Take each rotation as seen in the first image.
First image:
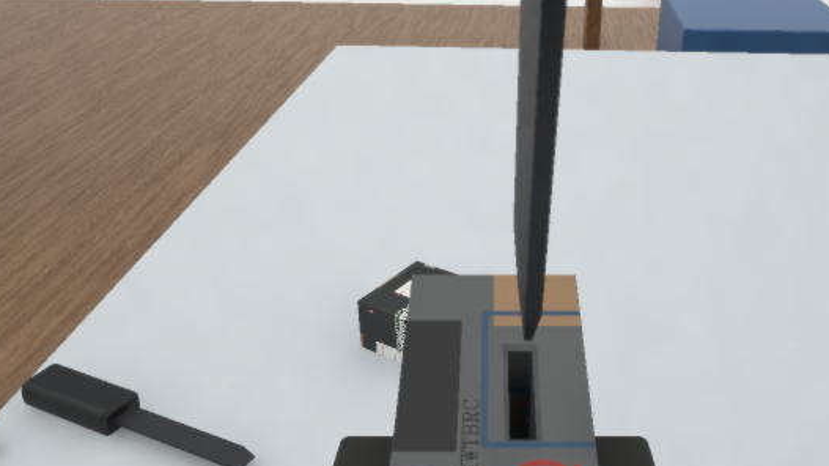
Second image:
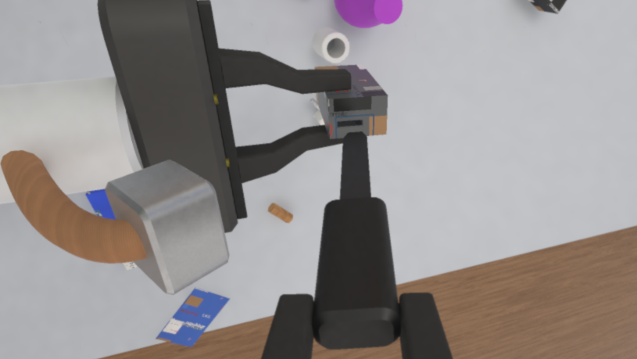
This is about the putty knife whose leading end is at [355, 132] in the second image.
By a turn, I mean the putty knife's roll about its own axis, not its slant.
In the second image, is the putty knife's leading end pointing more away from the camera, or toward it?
away
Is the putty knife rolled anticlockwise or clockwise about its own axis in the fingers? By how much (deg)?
4.3° anticlockwise
